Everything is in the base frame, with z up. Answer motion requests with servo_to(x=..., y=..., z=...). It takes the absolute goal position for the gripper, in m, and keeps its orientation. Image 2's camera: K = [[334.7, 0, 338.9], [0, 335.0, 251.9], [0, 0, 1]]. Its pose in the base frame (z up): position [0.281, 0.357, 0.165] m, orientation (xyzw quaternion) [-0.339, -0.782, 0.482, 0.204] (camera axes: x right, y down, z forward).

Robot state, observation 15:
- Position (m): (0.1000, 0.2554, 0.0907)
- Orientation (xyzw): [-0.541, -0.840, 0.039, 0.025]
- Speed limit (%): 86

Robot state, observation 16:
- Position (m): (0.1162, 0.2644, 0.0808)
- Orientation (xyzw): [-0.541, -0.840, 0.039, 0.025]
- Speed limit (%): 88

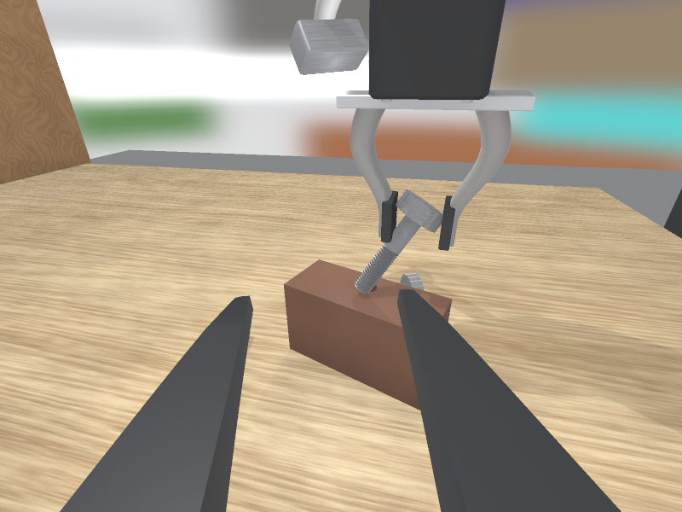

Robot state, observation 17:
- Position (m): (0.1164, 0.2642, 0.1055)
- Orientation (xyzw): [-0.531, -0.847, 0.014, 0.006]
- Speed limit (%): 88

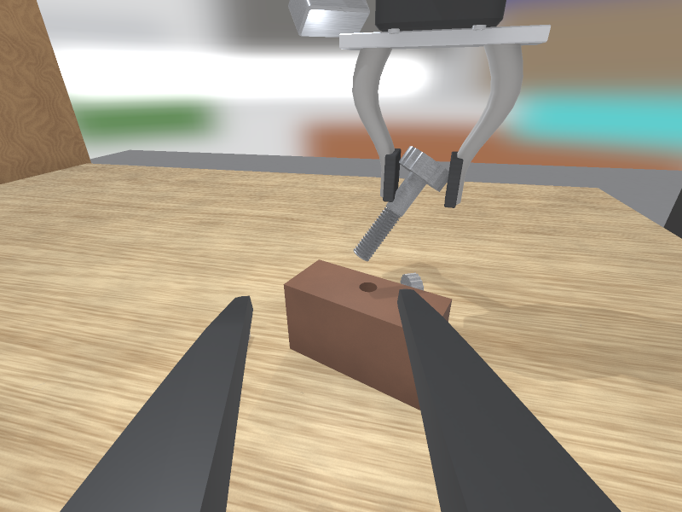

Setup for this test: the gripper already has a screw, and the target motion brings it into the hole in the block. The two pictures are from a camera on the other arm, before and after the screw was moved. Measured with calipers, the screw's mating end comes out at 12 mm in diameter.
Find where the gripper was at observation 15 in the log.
(0.1000, 0.2554, 0.0907)
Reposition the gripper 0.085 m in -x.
servo_to(x=0.0314, y=0.2642, z=0.1055)
